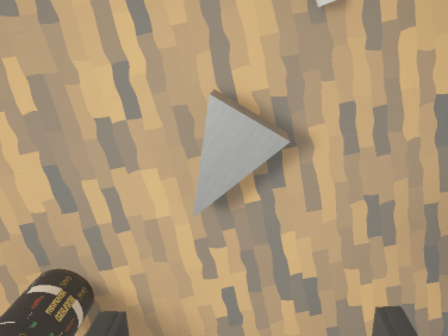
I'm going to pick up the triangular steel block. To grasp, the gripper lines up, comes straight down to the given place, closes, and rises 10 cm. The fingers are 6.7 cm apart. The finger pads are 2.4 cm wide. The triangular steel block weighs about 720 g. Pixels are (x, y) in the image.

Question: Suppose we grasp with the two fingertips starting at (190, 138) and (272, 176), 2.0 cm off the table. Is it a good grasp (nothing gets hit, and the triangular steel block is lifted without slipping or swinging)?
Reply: Yes
